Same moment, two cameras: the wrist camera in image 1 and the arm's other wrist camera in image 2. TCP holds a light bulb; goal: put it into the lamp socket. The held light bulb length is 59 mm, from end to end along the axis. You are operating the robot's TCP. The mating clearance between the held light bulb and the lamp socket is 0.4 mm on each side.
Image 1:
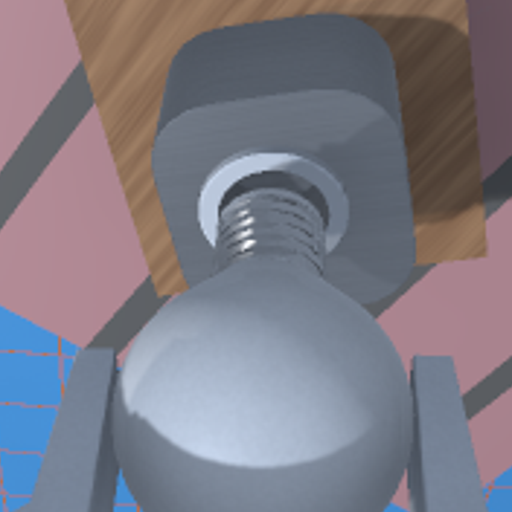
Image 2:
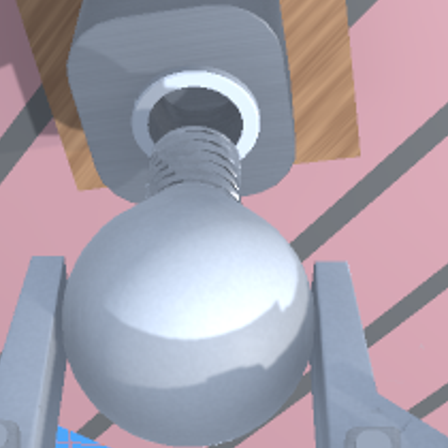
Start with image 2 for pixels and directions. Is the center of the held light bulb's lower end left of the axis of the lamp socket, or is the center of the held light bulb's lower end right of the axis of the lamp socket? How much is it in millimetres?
Right, 0.3 mm

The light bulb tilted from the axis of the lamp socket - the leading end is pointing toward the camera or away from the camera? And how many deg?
0°

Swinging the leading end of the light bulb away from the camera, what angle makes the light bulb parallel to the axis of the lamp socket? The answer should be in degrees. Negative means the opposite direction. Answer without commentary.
0

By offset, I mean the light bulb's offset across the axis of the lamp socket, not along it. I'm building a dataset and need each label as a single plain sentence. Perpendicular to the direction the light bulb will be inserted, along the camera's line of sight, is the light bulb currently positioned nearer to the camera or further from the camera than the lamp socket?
It is positioned further from the camera.
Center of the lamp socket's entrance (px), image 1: [273, 215]
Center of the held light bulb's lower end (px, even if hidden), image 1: [271, 228]
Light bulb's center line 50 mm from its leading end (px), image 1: [260, 484]
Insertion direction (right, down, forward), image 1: [-0.02, -0.68, 0.73]
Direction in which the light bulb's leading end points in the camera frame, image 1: [-0.02, -0.69, 0.73]
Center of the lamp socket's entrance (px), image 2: [195, 125]
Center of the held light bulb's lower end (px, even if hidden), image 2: [195, 160]
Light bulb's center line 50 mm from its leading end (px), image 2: [186, 374]
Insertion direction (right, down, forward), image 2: [-0.02, -0.68, 0.73]
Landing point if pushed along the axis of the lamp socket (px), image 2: [196, 137]
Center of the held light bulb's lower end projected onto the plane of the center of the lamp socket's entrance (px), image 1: [272, 202]

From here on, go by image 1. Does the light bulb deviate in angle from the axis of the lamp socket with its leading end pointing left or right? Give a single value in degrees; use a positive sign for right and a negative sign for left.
0
